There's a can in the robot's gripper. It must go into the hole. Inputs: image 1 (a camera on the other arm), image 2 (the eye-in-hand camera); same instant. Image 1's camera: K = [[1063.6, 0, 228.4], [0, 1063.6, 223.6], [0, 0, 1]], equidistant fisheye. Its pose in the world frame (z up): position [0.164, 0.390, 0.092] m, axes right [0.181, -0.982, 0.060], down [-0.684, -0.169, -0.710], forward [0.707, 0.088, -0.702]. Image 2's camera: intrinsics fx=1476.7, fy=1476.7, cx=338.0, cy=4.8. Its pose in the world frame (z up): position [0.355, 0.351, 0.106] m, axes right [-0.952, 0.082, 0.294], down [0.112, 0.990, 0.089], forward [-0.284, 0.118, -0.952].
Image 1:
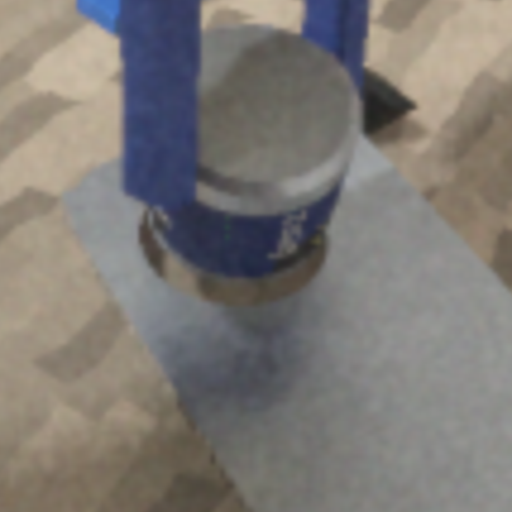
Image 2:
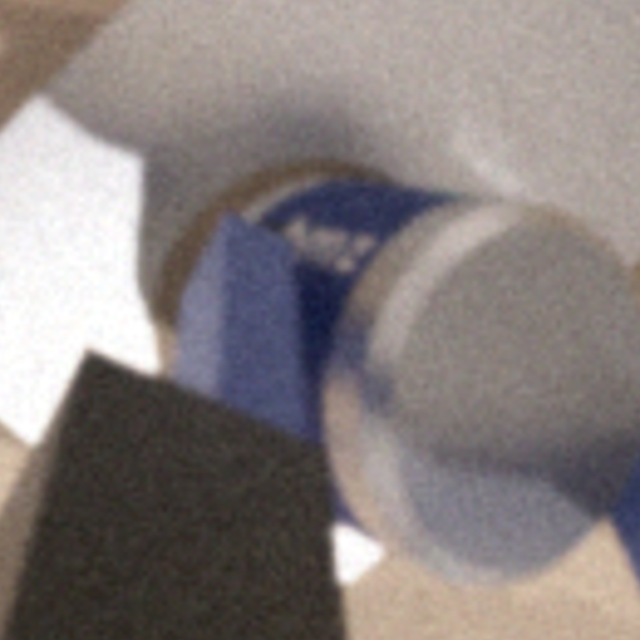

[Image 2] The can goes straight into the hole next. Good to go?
No. Swing the can's tail end 16.4° left and 5.9° down in the image, pivoting on its leading end. Move the can 1 mm right. Then slide it straight in.
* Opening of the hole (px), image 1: [234, 234]
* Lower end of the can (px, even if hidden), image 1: [238, 207]
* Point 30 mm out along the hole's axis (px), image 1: [244, 116]
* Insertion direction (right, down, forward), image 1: [-0.06, 0.71, 0.70]
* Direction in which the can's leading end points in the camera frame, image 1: [-0.08, 0.46, 0.88]
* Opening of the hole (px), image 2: [309, 316]
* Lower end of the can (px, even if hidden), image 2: [314, 333]
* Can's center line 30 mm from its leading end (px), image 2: [481, 382]
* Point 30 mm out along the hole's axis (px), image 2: [392, 403]
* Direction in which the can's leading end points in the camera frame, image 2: [-0.55, 0.03, 0.83]
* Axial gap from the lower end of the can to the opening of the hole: 6 mm
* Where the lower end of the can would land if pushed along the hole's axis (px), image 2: [299, 316]
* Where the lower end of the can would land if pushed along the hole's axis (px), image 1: [236, 230]
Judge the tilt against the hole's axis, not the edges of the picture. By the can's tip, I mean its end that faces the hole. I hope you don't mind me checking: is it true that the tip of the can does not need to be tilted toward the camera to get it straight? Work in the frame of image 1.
No
